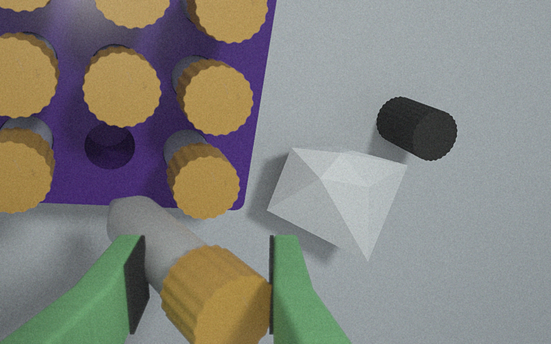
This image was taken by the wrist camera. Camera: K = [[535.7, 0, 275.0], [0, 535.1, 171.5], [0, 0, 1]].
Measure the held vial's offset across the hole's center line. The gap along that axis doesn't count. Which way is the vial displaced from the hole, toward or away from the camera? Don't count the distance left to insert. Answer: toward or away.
away
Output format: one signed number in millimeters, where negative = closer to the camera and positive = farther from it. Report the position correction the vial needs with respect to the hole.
-9.1
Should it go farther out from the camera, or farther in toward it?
Farther in toward the camera, 9.1 mm.
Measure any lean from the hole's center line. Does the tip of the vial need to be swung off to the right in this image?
Yes.
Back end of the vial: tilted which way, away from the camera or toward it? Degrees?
Away from the camera, 2°
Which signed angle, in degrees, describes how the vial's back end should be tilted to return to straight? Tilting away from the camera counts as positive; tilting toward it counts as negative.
-2°
